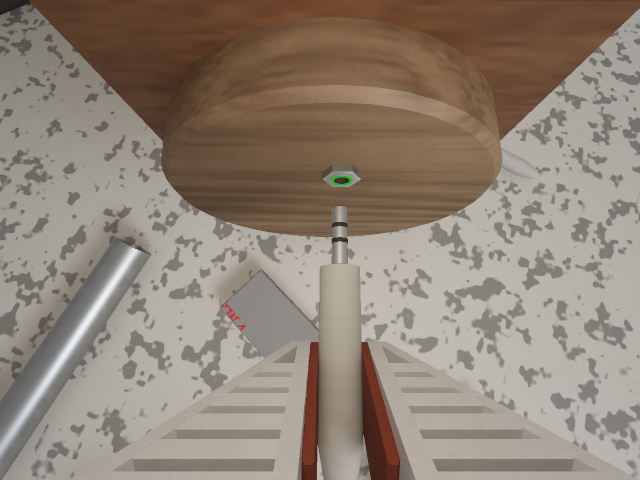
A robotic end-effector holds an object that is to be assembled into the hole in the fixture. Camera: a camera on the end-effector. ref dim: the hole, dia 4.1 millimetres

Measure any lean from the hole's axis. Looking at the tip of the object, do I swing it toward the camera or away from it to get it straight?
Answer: Toward
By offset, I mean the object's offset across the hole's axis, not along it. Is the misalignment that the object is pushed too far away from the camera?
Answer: No
